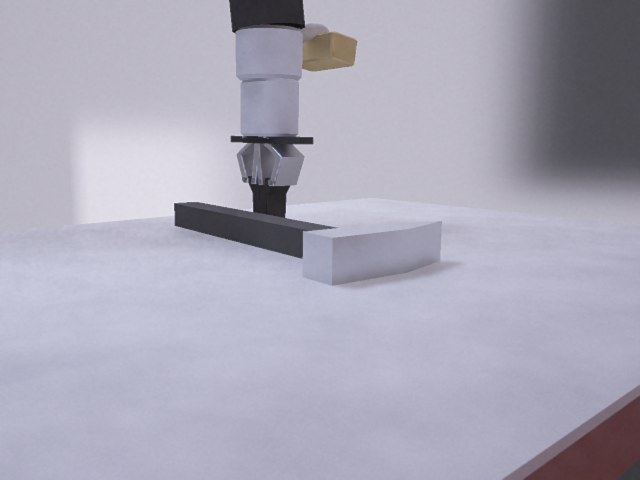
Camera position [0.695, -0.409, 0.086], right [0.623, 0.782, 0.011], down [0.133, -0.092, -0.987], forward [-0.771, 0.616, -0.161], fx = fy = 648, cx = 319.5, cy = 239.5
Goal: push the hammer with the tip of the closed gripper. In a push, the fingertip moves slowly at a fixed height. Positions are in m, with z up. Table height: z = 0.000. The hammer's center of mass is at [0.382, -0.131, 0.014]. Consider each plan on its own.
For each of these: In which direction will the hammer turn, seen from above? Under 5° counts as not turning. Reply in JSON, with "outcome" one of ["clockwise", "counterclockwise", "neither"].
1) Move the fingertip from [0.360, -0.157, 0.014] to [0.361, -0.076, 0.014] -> {"outcome": "clockwise"}
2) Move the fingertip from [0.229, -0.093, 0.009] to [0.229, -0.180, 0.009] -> {"outcome": "counterclockwise"}
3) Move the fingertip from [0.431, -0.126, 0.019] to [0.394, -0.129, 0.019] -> {"outcome": "neither"}
